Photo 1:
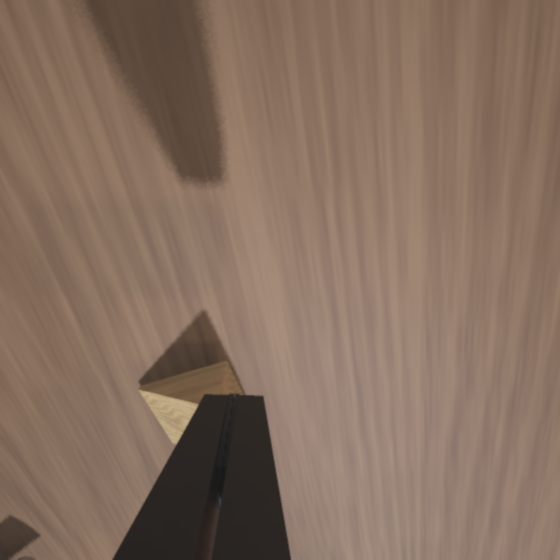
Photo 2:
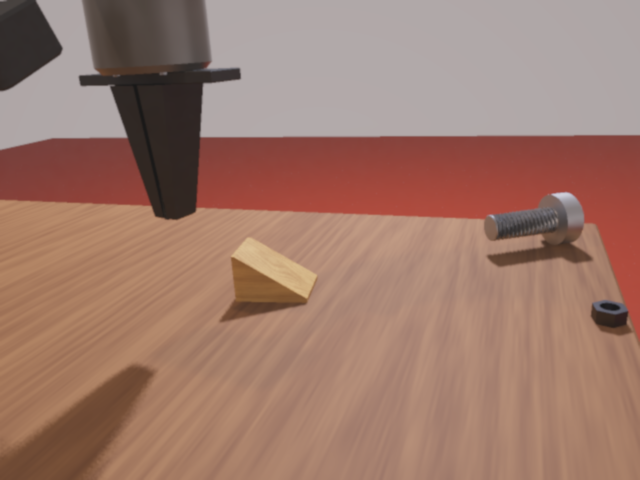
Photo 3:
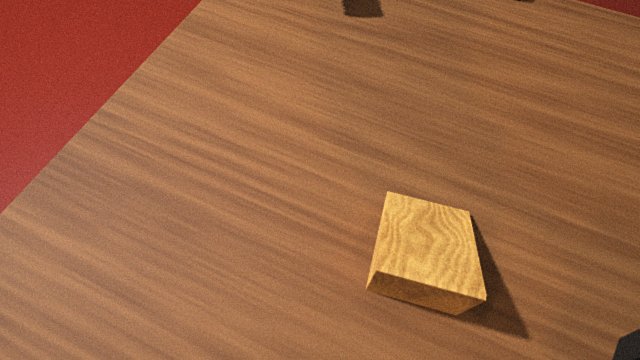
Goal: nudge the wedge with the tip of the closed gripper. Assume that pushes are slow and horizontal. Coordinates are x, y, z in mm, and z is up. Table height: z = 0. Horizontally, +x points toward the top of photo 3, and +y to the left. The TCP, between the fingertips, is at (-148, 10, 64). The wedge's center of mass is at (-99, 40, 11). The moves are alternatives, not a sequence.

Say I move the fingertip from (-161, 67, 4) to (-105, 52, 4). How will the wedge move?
It slides, and turns clockwise by about 20° (seen from above).

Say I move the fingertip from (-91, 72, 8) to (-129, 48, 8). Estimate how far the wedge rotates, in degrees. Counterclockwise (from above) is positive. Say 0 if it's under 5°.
44

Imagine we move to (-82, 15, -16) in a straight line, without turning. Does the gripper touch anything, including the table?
Yes.

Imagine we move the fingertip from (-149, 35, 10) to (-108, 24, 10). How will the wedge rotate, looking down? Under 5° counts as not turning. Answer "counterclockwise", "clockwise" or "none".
counterclockwise

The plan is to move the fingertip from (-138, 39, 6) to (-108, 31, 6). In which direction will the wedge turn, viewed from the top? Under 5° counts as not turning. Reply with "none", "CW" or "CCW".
CCW
